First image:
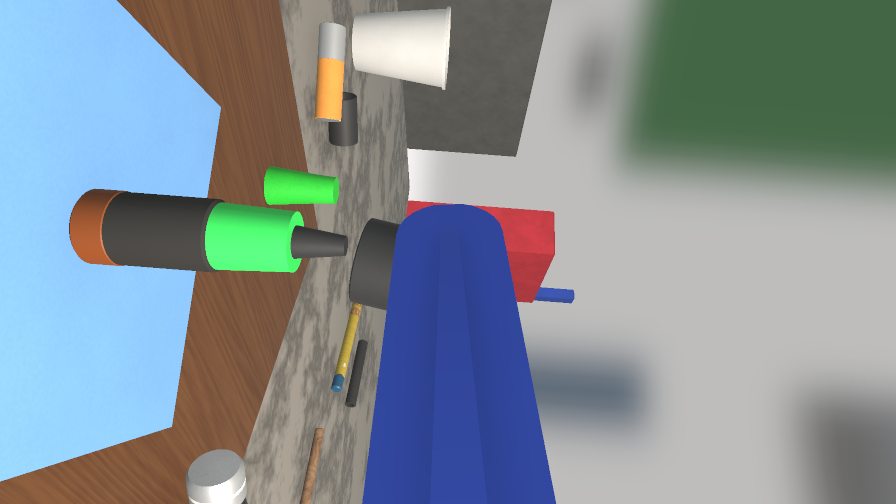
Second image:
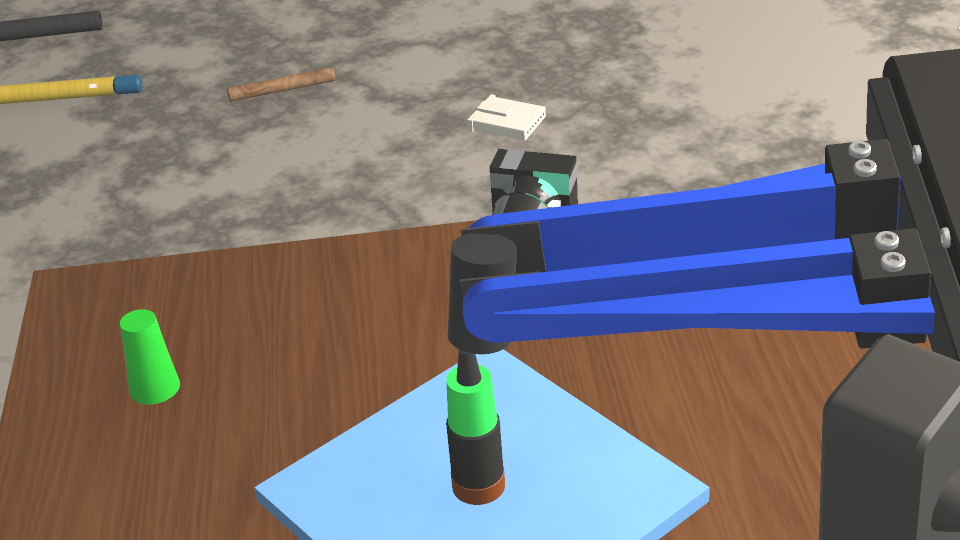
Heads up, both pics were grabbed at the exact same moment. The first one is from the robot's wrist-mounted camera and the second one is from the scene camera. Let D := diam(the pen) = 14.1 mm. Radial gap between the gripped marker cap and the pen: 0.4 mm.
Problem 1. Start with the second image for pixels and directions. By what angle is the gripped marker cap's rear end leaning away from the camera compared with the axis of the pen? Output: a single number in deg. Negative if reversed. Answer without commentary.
+6

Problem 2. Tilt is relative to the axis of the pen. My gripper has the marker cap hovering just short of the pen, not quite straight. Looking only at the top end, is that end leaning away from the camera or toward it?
Away from the camera.

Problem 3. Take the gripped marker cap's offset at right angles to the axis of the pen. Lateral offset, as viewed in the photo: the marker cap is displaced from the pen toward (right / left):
Right

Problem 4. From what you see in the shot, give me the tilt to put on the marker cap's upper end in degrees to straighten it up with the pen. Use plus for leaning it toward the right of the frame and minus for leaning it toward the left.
-6°

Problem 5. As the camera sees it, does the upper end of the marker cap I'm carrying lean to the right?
Yes

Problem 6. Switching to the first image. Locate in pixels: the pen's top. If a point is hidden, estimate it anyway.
x=345, y=245

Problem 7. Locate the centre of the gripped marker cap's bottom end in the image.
x=361, y=259

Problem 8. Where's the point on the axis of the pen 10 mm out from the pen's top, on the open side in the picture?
x=393, y=249

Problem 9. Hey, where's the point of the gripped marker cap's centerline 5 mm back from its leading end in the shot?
x=385, y=265

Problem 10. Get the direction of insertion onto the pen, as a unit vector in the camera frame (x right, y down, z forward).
[-1.00, -0.08, 0.01]

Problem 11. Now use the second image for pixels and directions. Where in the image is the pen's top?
x=466, y=349

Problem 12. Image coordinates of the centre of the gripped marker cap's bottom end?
x=479, y=337

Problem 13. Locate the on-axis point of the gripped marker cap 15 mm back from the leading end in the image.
x=481, y=290

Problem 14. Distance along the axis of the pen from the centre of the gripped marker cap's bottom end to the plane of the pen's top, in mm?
4.0 mm

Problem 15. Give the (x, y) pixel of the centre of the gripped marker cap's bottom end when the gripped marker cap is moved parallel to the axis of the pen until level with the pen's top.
x=480, y=348

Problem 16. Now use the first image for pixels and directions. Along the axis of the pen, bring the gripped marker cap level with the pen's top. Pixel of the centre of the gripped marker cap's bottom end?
x=342, y=258
